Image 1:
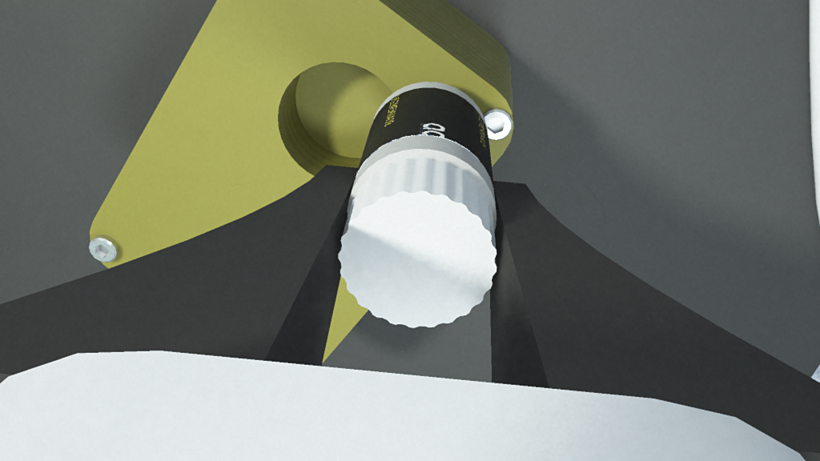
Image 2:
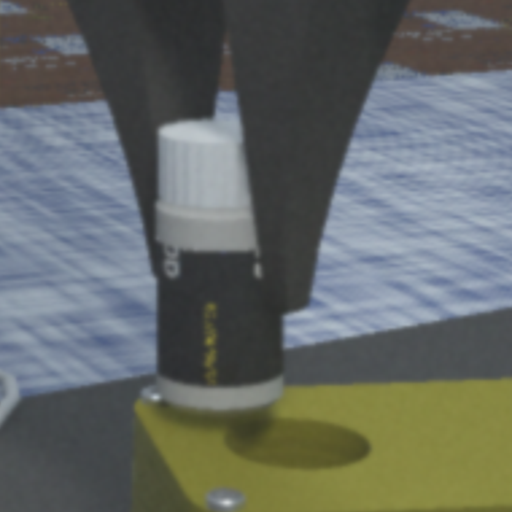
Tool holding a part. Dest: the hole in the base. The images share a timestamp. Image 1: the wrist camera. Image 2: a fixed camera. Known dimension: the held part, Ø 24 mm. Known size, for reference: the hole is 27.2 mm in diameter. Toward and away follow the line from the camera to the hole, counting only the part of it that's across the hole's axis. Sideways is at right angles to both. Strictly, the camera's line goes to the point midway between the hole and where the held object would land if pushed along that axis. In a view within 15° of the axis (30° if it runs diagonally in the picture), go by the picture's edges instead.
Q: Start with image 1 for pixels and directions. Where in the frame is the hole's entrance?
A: (340, 125)
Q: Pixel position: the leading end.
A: (429, 135)
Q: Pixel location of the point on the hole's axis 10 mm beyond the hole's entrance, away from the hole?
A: (331, 142)
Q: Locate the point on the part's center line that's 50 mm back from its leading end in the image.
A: (417, 256)
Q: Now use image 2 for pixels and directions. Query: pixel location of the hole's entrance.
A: (297, 443)
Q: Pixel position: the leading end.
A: (220, 400)
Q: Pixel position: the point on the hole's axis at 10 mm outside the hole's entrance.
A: (299, 391)
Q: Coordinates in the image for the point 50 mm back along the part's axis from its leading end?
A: (219, 140)
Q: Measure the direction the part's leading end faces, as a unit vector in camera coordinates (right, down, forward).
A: [0.01, 0.99, 0.13]
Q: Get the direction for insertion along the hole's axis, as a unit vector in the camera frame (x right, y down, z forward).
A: [-0.03, 0.99, 0.16]
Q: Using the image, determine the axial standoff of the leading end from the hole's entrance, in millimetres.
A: 3.2 mm
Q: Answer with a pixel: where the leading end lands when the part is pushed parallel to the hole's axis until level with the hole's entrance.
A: (219, 416)
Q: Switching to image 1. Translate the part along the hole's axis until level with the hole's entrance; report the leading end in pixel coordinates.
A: (430, 130)
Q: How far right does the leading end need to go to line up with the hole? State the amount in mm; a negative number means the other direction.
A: -17.9
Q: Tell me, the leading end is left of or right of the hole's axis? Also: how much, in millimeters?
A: Right, 17.9 mm
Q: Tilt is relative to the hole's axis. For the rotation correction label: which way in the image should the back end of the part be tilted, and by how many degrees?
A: Left, 3°
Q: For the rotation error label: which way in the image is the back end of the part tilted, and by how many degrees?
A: Right, 3°
